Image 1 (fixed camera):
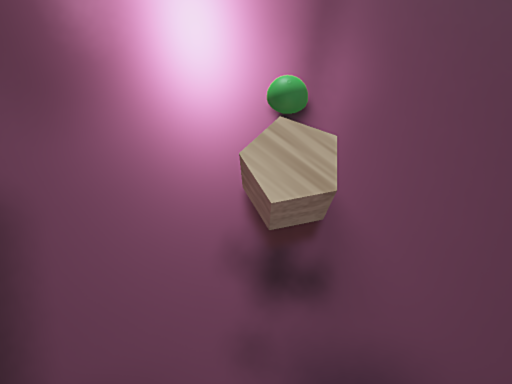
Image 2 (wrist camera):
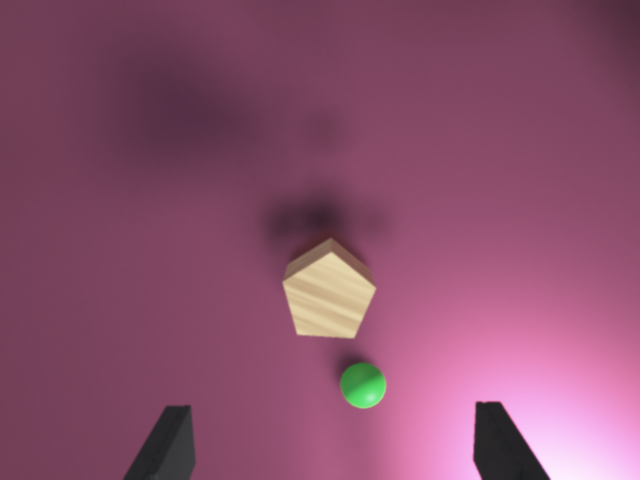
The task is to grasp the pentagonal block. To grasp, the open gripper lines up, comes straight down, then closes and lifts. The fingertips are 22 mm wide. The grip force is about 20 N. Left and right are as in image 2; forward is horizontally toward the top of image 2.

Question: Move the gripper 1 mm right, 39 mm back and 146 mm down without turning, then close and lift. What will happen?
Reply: The fingers miss it, and close on air.
